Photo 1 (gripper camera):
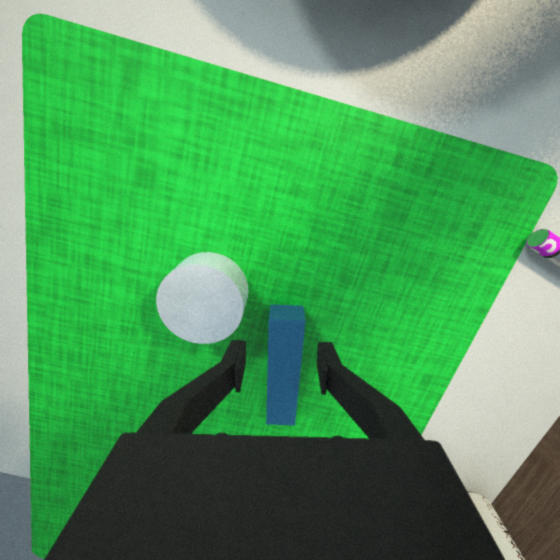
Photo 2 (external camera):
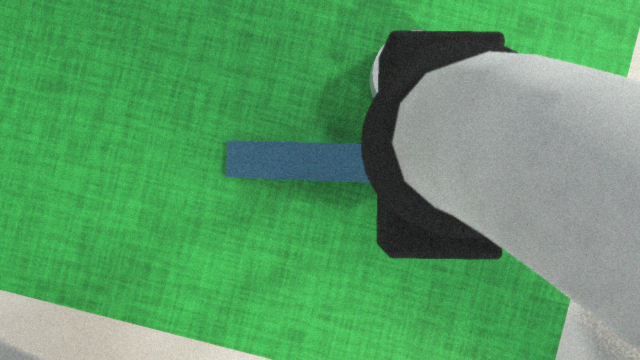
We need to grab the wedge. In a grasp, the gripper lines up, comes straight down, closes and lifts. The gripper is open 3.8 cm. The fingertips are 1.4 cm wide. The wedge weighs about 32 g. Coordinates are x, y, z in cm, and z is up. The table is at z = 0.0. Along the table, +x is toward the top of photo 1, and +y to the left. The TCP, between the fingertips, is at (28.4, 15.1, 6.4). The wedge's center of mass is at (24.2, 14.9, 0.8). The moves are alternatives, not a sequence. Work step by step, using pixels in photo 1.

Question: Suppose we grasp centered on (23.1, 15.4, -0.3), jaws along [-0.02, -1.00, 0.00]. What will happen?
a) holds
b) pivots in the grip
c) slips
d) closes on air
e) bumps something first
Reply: Open fingertips: (254, 362) and (301, 363)
Their height above the table: -0.3 cm
Way in: a finger hits the table at (304, 358).
Answer: e

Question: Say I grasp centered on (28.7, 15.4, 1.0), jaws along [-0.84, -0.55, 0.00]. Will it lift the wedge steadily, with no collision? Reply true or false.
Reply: Open fingertips: (262, 283) and (292, 325)
Their height above the table: 1.0 cm
Way in: a finger hits the wedge at (301, 329).
Answer: false

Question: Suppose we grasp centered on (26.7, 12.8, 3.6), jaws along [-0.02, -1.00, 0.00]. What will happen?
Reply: Open fingertips: (287, 348) and (347, 350)
Their height above the table: 3.6 cm
Way in: clear.
Between the pads: nothing. They close 1.3 cm short of it.
Answer: The fingers miss it, and close on air.

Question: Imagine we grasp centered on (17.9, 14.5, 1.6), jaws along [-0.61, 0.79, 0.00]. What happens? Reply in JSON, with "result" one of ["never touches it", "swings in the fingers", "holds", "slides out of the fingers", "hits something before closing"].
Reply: Open fingertips: (270, 442) and (308, 420)
Their height above the table: 1.6 cm
Way in: clear.
Between the pads: nothing. They close 0.9 cm short of it.
Answer: {"result": "never touches it"}

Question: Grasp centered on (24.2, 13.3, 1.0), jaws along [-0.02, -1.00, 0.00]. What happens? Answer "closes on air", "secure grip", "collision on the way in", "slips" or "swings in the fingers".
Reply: Open fingertips: (281, 360) and (332, 361)
Their height above the table: 1.0 cm
Way in: a finger hits the wedge at (277, 357).
Answer: collision on the way in
